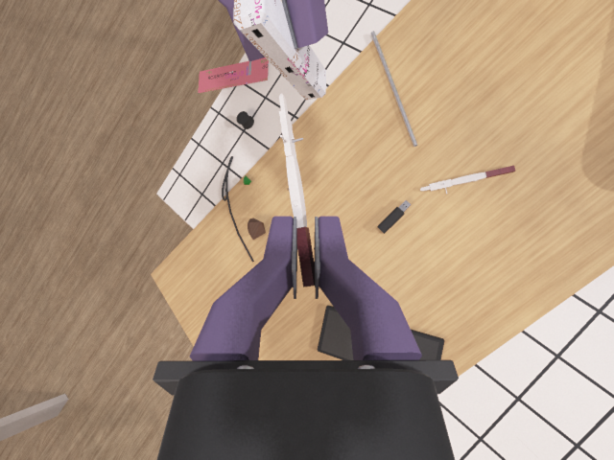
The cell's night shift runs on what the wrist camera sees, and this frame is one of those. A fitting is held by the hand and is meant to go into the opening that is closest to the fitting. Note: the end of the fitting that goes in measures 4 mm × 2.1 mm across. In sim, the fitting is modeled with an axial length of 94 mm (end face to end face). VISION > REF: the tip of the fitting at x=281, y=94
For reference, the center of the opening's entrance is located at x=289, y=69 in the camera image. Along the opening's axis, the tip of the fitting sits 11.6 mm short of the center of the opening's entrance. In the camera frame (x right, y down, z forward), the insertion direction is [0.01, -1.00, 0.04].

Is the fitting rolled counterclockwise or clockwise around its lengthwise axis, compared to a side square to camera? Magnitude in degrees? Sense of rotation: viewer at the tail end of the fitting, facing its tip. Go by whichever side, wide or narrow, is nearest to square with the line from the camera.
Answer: Can't tell exactly from this view: probably between 9 deg counterclockwise and 59 deg counterclockwise. A closer look or another angle would help.
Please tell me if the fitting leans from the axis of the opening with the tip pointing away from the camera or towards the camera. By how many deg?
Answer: 6 deg away
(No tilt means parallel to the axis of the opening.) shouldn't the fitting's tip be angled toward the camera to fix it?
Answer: yes
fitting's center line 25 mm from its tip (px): x=289, y=142
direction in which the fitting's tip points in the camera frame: [-0.15, -0.98, 0.13]
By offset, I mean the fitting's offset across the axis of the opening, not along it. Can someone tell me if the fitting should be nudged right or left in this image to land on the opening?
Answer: It should be nudged right.
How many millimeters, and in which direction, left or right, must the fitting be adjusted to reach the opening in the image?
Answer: 3.4 mm, right
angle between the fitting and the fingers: 36 deg
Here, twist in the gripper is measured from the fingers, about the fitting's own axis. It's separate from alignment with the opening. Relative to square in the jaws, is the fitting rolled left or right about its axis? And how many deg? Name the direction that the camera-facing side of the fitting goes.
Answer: Hard to tell from this view: somewhere between 26 deg left and 23 deg right. A closer look or another angle would help.
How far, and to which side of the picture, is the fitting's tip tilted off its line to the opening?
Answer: 9° to the left
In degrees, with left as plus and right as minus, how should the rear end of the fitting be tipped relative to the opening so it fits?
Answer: +9°
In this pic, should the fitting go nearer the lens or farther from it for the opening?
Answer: Nearer
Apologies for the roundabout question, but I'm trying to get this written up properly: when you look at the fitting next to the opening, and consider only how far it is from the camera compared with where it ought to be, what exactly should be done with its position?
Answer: Move it closer to the camera
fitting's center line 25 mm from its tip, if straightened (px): x=281, y=144
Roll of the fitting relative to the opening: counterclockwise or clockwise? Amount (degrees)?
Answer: Unclear from this view: somewhere between 40 deg clockwise and 9 deg counterclockwise. A closer look or another angle would help.
